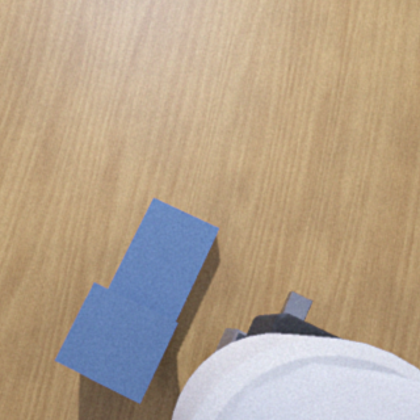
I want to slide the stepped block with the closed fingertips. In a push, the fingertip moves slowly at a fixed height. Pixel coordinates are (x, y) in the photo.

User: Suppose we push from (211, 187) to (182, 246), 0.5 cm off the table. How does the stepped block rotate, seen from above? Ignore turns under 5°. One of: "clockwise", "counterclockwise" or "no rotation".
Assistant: no rotation
